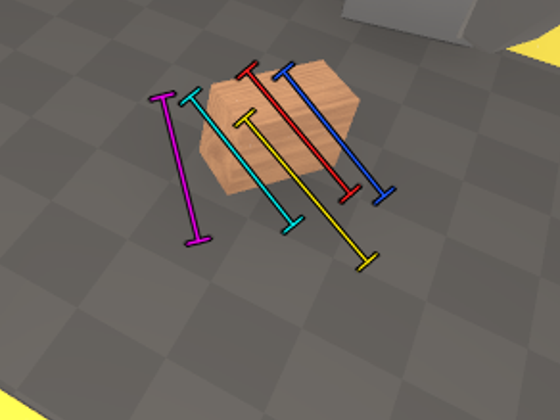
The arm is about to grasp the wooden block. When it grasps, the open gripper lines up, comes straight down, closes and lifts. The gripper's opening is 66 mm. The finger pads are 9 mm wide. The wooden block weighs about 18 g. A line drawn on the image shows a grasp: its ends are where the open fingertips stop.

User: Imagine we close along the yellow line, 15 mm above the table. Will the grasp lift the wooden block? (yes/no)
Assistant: no
